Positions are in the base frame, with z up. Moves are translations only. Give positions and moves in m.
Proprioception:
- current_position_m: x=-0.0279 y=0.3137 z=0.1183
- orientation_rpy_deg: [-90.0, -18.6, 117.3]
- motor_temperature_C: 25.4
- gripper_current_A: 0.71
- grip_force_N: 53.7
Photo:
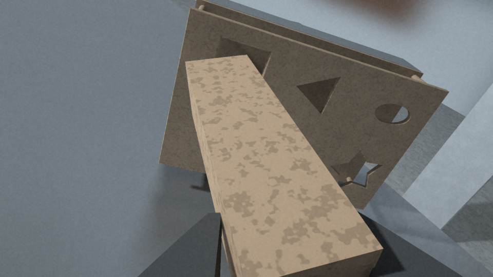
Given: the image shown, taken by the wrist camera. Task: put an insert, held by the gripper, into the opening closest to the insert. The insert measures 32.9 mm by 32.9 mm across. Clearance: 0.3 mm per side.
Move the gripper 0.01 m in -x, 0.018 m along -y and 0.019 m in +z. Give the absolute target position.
x=-0.0379 y=0.2957 z=0.1373
